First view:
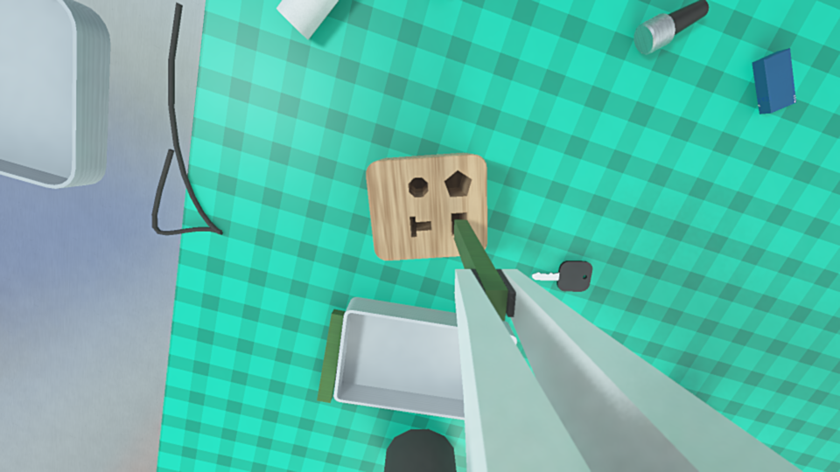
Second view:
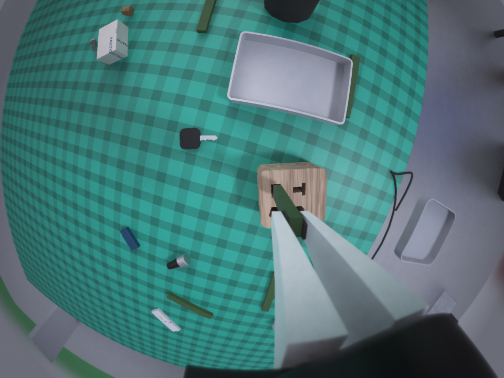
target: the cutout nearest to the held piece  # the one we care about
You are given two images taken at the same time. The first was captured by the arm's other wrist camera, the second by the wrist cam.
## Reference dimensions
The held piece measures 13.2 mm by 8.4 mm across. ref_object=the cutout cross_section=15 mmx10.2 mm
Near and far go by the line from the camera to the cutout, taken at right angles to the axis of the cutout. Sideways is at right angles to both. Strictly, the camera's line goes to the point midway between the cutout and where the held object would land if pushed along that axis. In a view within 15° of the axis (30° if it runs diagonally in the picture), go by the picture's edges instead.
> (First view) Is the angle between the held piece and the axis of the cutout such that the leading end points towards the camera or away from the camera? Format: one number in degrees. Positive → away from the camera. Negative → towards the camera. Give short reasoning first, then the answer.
If it were straight, the held piece would be seen about 16° from end-on
It's seen about 19° from end-on
Its back end leans 19 - 16 = 3° away from the camera, so its leading end points towards the camera
Final answer: -3
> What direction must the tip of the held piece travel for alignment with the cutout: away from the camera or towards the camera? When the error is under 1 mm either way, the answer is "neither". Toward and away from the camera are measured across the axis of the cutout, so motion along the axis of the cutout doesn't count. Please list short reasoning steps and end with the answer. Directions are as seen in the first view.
The first view: leading end at [460, 229], cutout at [459, 223]
The second view: leading end at [277, 191], cutout at [276, 191]
Let g be the gap along the axis, d the offset away from the first view's camera, and s the offset to the right in the first view
s ≈ -1.0 mm
In the first view it looks 3.7 mm out along the axis: 0.27 g + 0.96 d + 0.01 s = 3.7
In the second view it looks 0.4 mm out along the axis: 0.3 g - 0.95 d + 0.02 s = 0.4
Solving: g = 7.2 mm, d = 1.8 mm
Final answer: towards
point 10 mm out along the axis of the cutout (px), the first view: [461, 227]
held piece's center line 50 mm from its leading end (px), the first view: [473, 258]
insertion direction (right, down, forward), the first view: [0.00, -0.28, 0.96]
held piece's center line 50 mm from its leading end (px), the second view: [284, 205]
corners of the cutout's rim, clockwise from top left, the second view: [271, 184], [280, 184], [280, 197], [271, 197]
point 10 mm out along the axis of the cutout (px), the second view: [277, 193]
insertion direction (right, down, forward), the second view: [0.00, -0.28, 0.96]
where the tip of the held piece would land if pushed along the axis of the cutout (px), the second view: [276, 189]
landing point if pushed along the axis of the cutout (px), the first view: [459, 226]
